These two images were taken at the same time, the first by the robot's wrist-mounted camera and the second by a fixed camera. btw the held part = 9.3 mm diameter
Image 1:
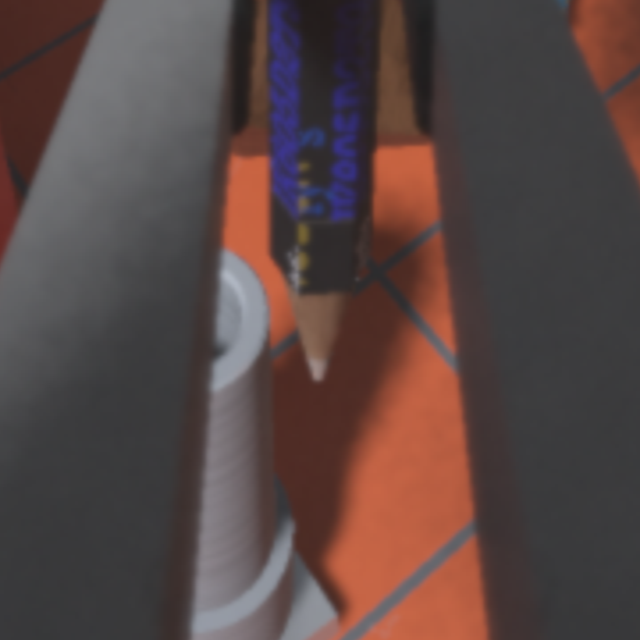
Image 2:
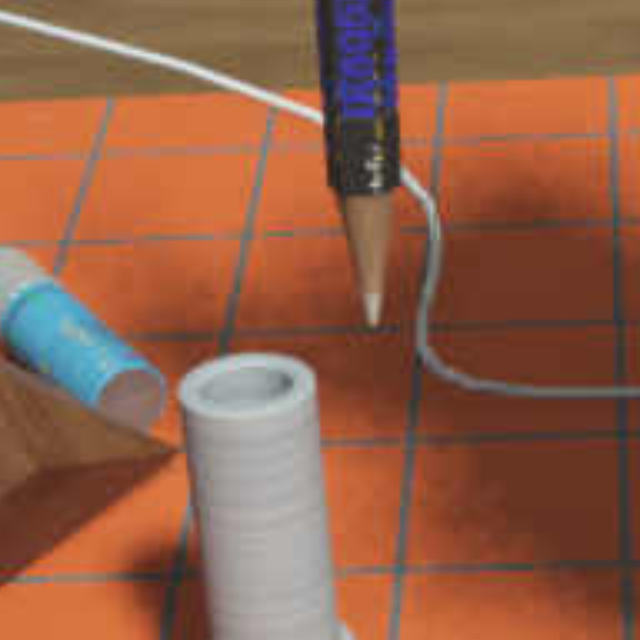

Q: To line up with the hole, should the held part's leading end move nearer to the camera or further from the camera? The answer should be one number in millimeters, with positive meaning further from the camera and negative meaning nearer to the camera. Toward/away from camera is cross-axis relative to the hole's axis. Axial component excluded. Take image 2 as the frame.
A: -3.1

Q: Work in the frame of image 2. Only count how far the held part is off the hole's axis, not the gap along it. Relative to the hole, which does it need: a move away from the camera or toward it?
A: toward

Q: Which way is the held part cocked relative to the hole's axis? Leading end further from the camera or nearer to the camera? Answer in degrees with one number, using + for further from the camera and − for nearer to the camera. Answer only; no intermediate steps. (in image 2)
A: 0.1

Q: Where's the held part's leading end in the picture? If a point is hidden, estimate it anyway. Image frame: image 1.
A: x=318, y=376

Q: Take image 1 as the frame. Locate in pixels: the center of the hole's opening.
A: x=185, y=313

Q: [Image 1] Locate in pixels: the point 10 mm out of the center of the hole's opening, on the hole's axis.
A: x=181, y=251

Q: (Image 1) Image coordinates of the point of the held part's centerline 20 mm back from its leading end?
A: x=320, y=244

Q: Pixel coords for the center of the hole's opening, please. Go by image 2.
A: x=245, y=382

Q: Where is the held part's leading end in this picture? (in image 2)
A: x=373, y=324

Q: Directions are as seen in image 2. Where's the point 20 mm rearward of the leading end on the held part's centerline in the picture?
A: x=364, y=175

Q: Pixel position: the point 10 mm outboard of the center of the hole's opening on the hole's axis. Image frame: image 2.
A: x=237, y=310

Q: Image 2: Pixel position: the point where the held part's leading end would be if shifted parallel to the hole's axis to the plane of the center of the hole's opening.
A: x=376, y=359

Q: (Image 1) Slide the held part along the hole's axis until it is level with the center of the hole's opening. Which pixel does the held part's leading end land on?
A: x=318, y=406
